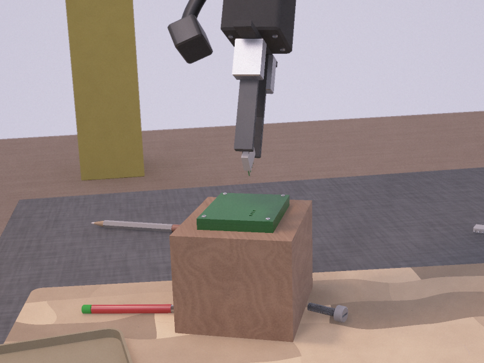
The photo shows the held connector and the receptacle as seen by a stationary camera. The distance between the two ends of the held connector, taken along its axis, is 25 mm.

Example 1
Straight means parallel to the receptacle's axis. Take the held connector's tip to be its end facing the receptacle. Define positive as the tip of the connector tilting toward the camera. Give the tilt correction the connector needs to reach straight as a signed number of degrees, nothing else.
31

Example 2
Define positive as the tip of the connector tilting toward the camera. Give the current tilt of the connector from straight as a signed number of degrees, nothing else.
-31

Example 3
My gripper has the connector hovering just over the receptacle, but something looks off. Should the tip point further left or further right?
Further left.
